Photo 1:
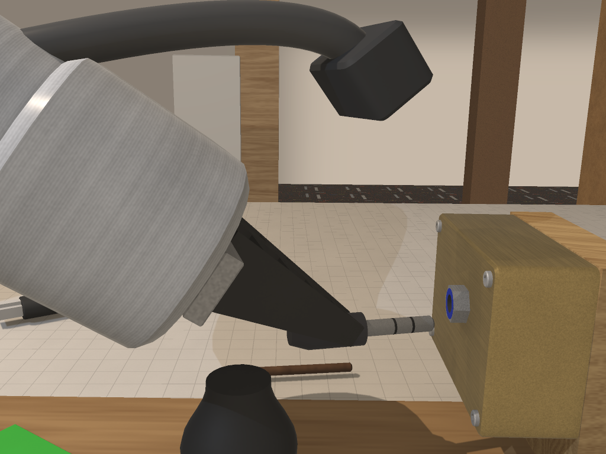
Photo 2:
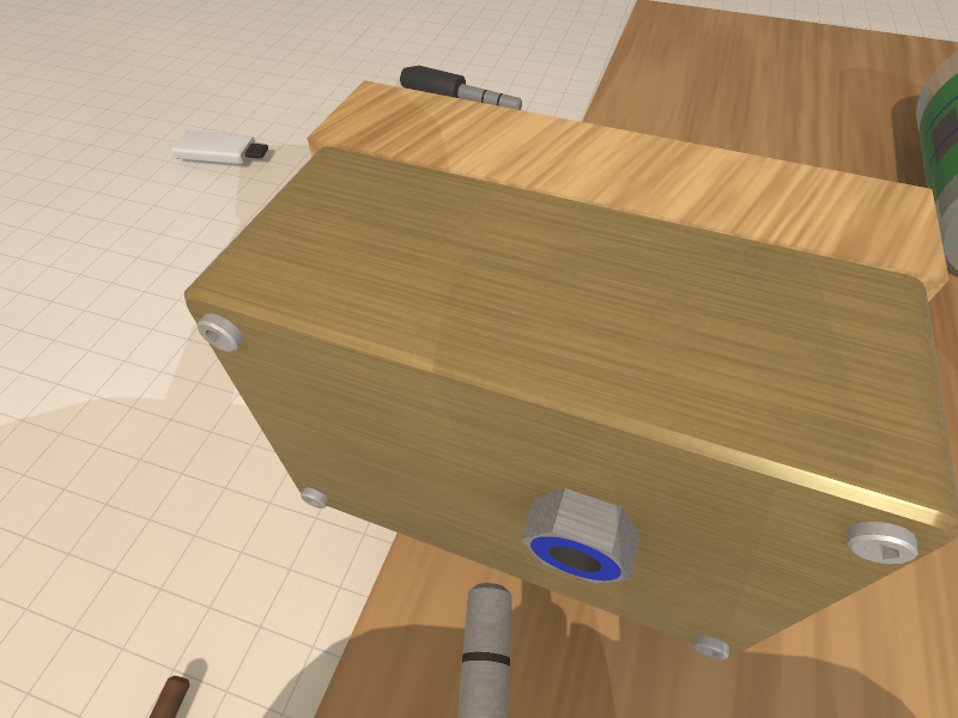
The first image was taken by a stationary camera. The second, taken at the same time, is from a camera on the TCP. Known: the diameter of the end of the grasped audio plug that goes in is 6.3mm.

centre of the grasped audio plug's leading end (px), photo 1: (431, 323)
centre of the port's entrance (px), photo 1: (449, 303)
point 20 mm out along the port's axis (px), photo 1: (396, 302)
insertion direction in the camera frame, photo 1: [1.00, 0.02, -0.01]
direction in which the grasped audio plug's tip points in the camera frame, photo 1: [0.96, -0.03, 0.27]
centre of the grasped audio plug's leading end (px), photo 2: (490, 587)
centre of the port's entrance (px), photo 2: (574, 559)
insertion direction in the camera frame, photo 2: [0.35, -0.74, 0.57]
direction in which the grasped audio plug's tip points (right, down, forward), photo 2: [0.07, -0.78, 0.62]
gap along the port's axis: 3.9 mm
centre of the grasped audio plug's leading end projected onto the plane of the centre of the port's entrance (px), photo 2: (499, 562)
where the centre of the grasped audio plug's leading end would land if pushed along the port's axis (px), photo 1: (441, 323)
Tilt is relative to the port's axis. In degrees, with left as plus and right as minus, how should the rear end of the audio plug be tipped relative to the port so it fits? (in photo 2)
+16°
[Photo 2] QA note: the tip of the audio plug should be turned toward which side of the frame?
Right
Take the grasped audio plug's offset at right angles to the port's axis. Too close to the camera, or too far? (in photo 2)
Too far.
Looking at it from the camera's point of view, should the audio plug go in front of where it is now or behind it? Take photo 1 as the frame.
front
